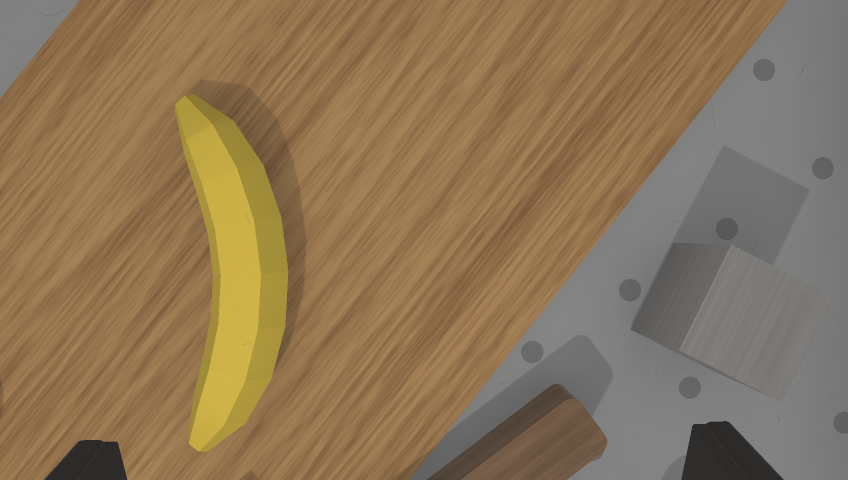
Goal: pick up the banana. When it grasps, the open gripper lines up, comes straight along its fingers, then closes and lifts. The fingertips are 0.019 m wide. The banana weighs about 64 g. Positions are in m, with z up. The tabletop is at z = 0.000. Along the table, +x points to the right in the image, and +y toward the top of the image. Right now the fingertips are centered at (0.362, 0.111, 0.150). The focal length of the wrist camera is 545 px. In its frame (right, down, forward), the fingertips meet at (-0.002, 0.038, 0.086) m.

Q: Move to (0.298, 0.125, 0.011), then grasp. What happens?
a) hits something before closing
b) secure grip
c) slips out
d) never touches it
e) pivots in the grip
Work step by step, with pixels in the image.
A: Open fingertips: (144, 296) and (359, 291)
Their height above the table: 0.011 m
Way in: clear.
The fingers overlap it by 0.019 m from their tips.
Width at the pads: 0.030 m
Once gripped, the pads press on it head-on.
Weight: about 64 g
Center of mass: (235, 273)
The pads can hold that.
Answer: b

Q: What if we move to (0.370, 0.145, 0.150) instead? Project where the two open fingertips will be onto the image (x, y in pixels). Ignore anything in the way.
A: (184, 268) and (733, 257)

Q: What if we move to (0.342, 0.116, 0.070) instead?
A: (196, 350) and (485, 343)

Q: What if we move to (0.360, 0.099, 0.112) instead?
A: (207, 463) and (589, 451)

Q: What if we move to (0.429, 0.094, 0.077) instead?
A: (489, 427) and (778, 419)
